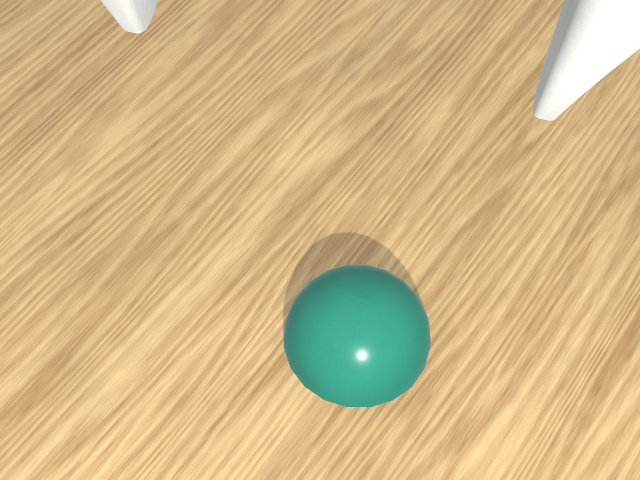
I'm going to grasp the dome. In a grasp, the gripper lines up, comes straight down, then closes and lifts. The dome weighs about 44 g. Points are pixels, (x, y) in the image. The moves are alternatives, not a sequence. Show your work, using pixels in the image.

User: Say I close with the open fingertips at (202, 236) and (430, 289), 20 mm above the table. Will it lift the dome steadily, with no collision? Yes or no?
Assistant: Way in: clear.
The fingers overlap it by 9 mm from their tips.
They only catch its edge, so the first finger pushes it aside.
Answer: No

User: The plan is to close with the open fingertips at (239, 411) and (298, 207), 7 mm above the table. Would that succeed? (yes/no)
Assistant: Way in: clear.
Between the pads: nothing. They close 3 mm to the side of it.
Answer: no
